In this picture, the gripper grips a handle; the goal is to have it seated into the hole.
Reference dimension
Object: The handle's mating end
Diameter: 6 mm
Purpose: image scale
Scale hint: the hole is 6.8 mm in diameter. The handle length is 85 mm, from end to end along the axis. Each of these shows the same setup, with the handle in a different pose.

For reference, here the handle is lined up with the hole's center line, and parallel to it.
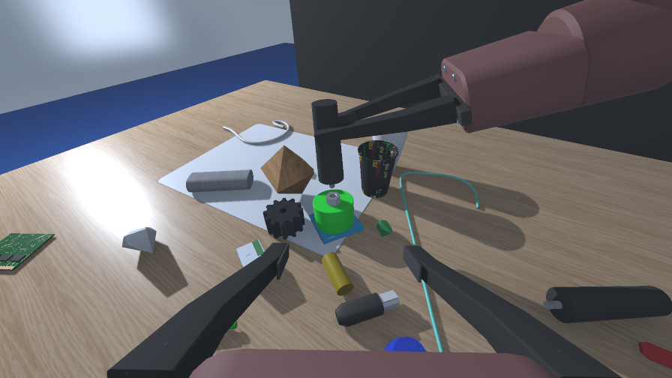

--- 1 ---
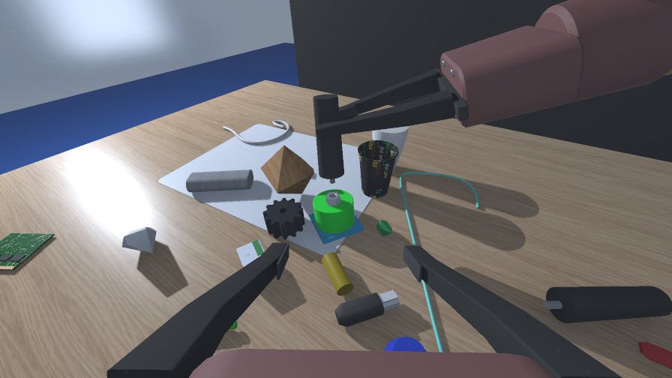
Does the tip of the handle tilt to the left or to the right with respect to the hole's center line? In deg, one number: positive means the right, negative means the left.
0
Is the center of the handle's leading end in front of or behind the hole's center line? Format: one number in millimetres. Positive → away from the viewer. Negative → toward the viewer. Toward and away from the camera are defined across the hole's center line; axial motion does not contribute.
4
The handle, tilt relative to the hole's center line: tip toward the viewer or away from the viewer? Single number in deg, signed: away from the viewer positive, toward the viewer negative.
-3
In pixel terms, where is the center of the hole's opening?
[332, 195]
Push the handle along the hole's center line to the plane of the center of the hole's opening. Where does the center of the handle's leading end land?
[333, 193]
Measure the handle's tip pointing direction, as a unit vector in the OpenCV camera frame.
[0.07, 0.86, 0.50]

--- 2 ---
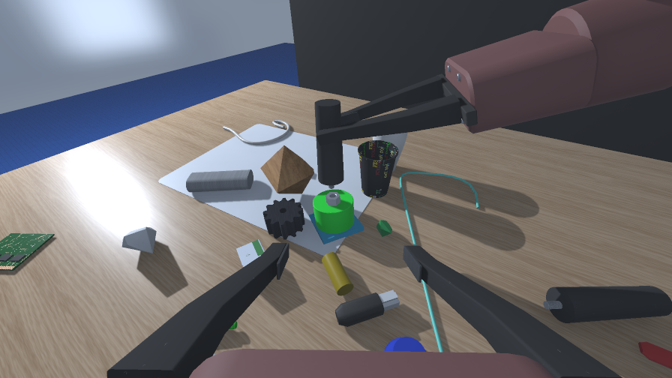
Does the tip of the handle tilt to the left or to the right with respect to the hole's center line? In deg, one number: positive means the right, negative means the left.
-2
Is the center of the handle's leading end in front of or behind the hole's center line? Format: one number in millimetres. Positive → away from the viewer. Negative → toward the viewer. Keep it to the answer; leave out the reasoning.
-2
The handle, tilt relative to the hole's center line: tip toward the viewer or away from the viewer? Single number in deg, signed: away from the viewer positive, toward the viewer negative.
1
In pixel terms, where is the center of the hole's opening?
[332, 195]
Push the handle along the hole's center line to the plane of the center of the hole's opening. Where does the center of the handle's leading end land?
[332, 196]
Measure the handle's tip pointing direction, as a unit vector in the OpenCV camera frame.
[0.03, 0.83, 0.56]

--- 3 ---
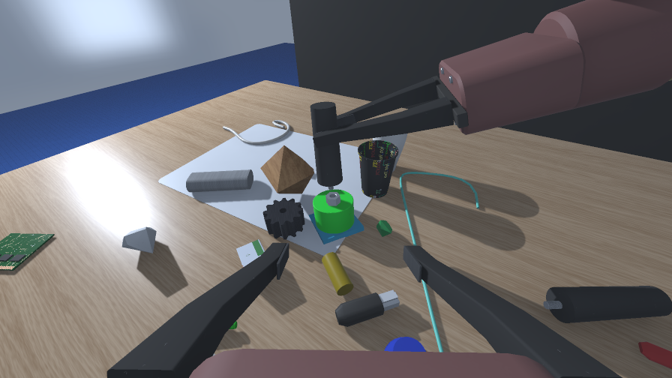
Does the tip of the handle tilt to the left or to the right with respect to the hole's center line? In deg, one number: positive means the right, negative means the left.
0
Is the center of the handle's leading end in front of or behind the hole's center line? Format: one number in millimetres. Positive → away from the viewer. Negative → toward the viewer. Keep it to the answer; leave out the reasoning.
0
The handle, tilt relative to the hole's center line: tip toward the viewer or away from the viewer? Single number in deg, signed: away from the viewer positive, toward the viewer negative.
0
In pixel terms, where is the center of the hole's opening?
[332, 195]
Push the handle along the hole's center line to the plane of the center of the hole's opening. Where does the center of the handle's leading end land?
[331, 195]
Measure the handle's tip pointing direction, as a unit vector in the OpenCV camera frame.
[0.07, 0.83, 0.55]

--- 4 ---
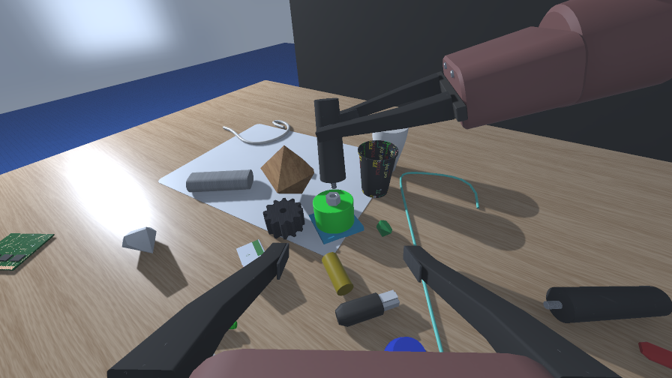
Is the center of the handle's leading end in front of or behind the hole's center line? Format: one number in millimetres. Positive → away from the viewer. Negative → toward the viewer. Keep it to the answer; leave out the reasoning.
-4
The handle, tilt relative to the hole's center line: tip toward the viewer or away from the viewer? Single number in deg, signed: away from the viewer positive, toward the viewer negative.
-10
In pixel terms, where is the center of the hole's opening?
[332, 195]
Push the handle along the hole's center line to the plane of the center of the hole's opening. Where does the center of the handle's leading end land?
[334, 197]
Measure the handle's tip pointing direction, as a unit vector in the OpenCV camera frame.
[0.08, 0.91, 0.40]
